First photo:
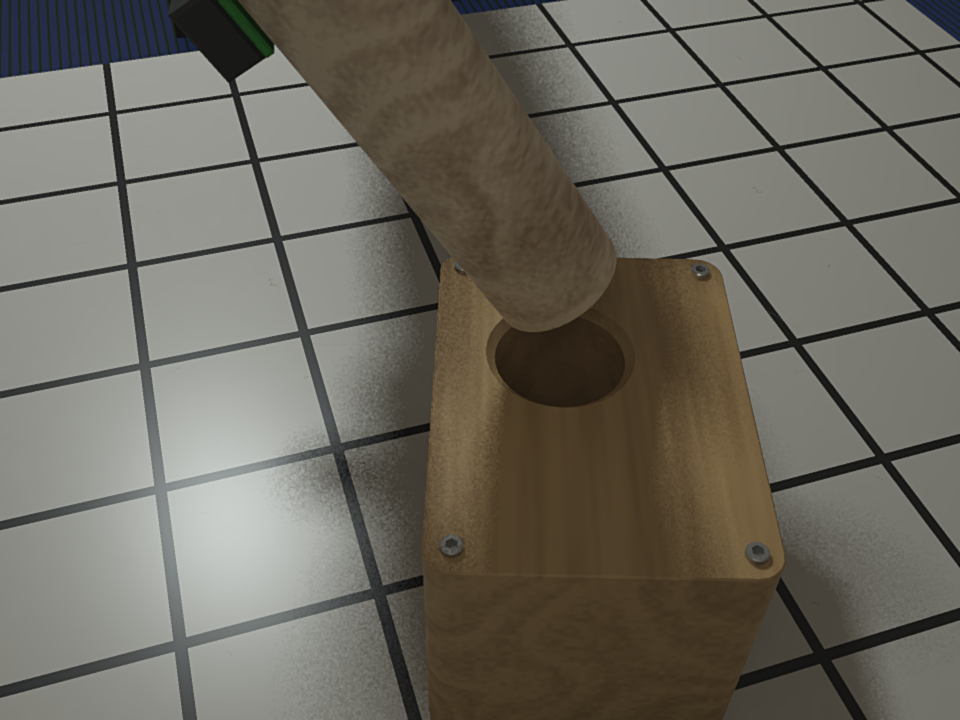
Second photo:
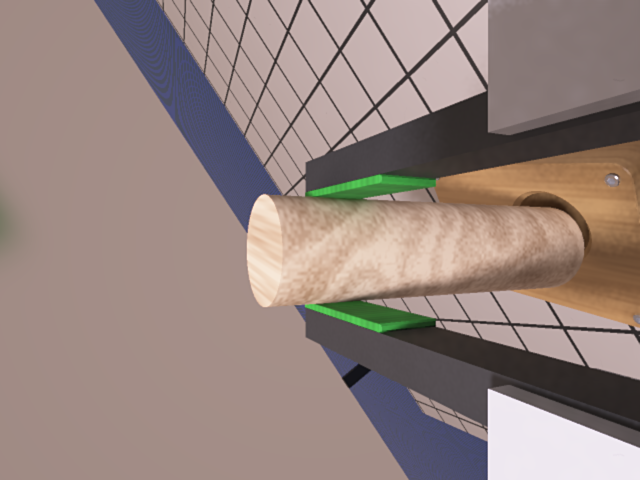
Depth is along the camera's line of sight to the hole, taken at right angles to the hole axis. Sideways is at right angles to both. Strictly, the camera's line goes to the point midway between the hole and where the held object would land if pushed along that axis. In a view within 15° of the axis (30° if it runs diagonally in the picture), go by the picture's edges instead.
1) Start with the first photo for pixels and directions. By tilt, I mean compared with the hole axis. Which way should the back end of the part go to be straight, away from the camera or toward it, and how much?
Away from the camera, 7 degrees.
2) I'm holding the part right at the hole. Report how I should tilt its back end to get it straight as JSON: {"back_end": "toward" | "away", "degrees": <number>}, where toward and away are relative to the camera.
{"back_end": "away", "degrees": 7}
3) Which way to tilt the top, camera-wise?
Away from the camera.
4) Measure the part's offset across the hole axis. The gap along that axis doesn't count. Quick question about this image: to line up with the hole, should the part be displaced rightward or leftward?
It should be displaced rightward.
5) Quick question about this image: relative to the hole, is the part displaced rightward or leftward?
It's displaced leftward.
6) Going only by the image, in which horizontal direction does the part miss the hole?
Leftward
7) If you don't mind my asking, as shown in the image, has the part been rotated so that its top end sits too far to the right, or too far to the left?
Its top end sits 31° too far to the left.
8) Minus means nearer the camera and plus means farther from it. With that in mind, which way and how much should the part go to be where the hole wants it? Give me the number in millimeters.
-8.3 mm
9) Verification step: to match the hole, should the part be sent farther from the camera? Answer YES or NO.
NO
